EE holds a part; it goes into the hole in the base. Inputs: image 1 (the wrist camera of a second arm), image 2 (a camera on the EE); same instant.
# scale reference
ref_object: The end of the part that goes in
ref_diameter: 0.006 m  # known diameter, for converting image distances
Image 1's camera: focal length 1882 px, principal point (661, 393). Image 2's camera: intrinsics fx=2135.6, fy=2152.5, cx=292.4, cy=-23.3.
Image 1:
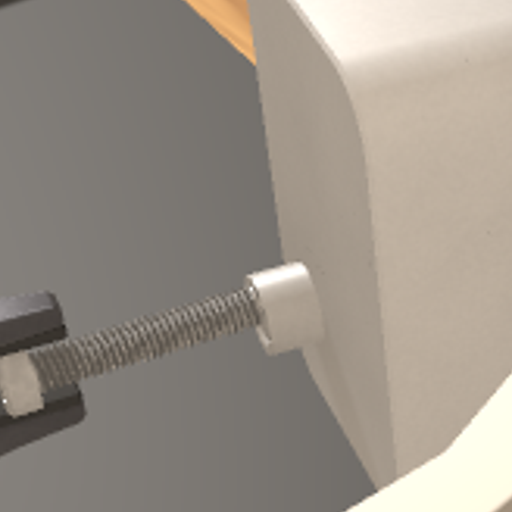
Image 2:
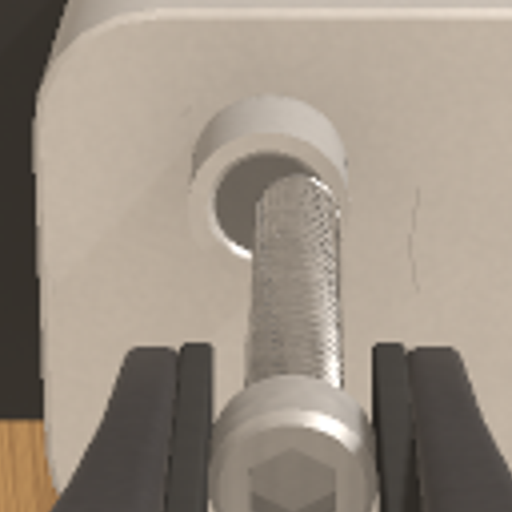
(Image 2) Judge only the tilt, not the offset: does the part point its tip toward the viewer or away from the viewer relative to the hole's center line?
Toward

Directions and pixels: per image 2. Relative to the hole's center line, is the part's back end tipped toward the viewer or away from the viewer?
Away

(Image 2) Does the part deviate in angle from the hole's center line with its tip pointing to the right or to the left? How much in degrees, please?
Right, 1°

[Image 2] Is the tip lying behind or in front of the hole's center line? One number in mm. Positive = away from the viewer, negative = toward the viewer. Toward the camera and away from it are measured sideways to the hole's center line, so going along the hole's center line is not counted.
0

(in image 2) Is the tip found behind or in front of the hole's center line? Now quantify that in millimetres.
0 mm

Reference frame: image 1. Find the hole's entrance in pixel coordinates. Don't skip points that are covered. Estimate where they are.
(258, 315)

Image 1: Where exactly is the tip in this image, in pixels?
(255, 304)

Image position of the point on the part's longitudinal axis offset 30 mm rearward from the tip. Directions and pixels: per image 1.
(33, 373)

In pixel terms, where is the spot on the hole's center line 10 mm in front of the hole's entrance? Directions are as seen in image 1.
(186, 335)

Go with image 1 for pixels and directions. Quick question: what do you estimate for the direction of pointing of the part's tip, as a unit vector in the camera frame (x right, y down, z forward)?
[0.88, -0.31, 0.37]

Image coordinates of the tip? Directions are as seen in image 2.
(297, 212)

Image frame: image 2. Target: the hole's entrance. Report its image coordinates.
(268, 208)

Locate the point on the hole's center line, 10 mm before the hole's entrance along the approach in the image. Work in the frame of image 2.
(266, 271)

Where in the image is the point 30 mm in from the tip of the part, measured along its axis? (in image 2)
(293, 445)

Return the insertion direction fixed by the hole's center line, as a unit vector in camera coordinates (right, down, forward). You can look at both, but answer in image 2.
[0.00, -0.30, 0.95]

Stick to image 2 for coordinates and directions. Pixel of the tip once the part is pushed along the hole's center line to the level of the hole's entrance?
(297, 211)

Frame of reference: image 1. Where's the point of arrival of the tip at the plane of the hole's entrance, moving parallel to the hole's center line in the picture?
(257, 304)
